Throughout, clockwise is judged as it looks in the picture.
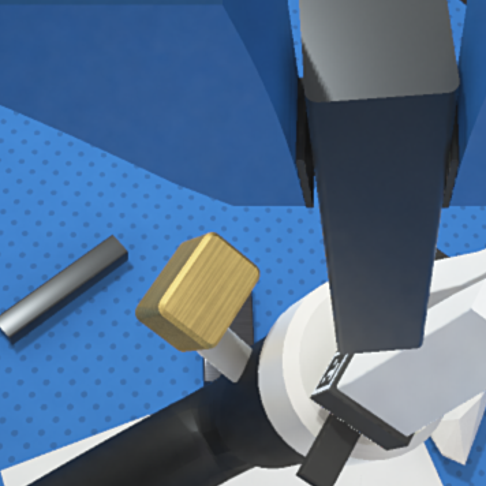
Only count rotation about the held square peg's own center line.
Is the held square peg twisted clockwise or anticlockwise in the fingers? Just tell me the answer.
Anticlockwise
